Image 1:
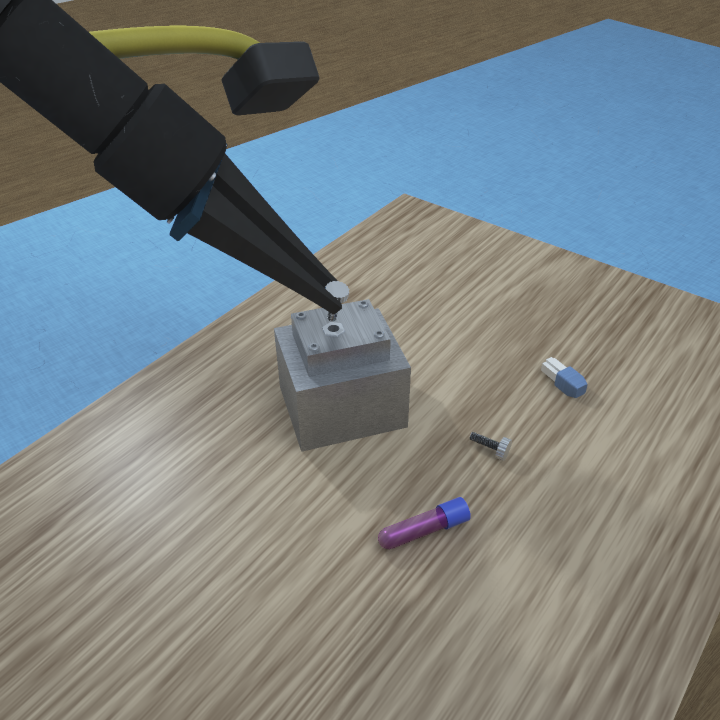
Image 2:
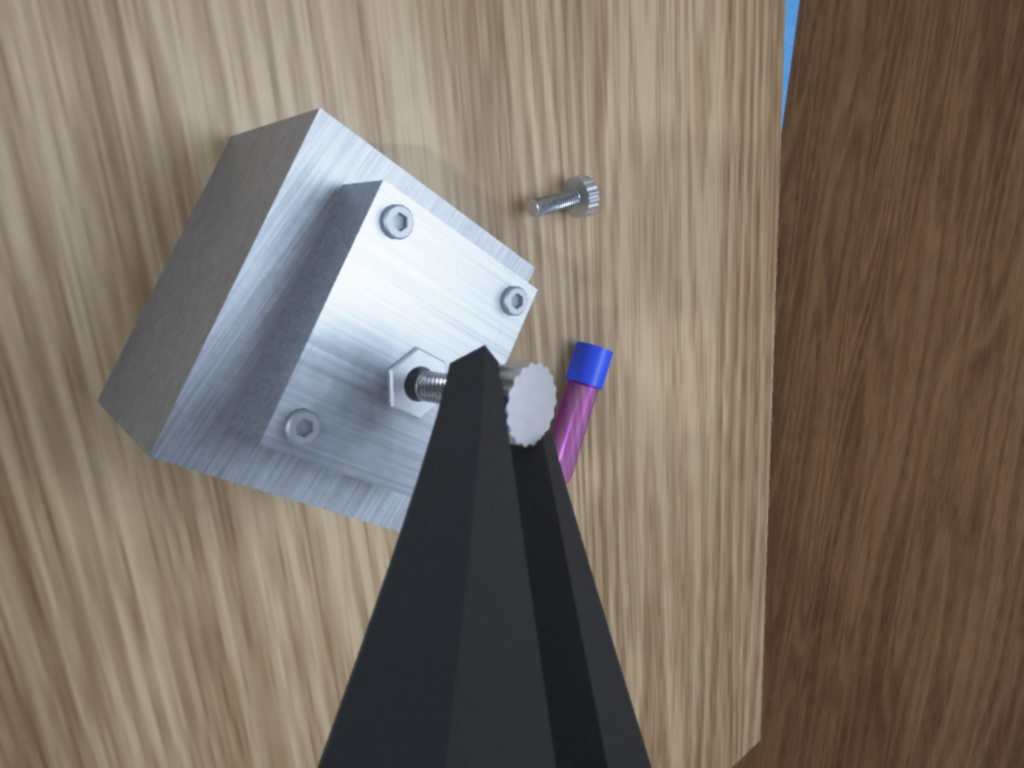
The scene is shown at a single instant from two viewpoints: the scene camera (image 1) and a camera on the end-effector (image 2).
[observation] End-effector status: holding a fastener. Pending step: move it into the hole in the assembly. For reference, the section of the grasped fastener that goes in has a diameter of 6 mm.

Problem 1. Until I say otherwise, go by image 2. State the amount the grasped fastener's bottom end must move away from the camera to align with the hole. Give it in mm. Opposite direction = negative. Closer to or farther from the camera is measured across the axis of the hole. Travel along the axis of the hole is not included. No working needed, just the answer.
2.6
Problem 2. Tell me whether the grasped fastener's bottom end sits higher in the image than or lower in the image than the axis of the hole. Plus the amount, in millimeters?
0.0 mm
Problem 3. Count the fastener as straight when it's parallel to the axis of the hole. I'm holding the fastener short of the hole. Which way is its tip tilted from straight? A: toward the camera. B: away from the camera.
A
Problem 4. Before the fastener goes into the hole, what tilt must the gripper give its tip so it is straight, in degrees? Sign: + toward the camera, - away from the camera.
-12°
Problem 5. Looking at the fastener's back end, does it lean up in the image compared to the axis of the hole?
yes
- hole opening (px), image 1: (333, 328)
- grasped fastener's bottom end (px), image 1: (331, 318)
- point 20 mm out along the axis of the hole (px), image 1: (332, 302)
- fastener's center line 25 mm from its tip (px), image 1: (337, 289)
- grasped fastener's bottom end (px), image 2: (425, 385)
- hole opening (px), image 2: (419, 384)
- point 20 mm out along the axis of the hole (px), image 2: (480, 403)
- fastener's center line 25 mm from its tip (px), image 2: (532, 404)
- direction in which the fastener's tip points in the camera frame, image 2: [-0.79, -0.12, 0.60]
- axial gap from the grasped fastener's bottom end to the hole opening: 5.9 mm
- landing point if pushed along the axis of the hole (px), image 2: (409, 380)
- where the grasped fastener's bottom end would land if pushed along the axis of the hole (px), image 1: (331, 326)
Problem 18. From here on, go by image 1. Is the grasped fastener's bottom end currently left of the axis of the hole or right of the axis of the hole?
left
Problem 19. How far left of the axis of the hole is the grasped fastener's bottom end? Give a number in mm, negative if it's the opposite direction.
0.9
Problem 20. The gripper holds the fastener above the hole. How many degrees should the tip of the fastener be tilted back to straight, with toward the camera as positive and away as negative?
+9°
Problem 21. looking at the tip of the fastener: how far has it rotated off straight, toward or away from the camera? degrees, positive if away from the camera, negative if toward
+9°
